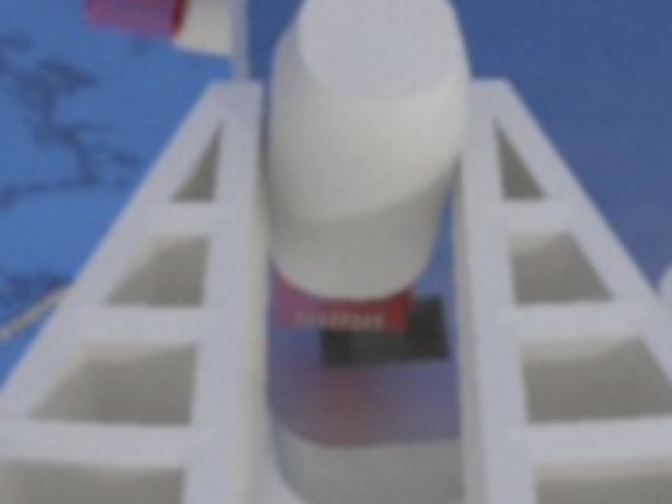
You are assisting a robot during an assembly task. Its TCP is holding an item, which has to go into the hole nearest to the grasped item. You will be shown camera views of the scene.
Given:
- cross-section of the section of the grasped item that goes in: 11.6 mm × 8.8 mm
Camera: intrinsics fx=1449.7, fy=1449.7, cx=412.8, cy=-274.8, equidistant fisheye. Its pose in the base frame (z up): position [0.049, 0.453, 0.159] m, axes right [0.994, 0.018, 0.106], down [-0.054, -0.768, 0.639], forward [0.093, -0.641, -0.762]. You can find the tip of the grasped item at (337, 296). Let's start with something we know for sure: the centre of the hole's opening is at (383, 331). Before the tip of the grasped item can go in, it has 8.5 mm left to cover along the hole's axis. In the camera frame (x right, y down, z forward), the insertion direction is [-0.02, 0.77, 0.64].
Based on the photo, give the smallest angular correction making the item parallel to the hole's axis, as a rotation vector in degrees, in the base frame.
[-5, 0, 4]

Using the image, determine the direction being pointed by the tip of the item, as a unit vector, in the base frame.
[-0.08, -0.99, -0.09]
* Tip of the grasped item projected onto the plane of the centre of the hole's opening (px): (339, 336)

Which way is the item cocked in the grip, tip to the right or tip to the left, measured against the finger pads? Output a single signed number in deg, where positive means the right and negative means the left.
-5

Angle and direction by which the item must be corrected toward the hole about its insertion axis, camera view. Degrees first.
5° counterclockwise

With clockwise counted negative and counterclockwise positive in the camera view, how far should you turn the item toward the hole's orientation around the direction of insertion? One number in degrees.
+5°

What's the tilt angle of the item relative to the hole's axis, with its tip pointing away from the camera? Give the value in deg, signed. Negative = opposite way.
5

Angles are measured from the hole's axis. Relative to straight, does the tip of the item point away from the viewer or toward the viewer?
away

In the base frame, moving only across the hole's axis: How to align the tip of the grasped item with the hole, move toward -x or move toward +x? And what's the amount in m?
+x, 0.0042 m
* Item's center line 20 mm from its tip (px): (352, 201)

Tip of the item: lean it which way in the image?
Right

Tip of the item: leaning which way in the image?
Left
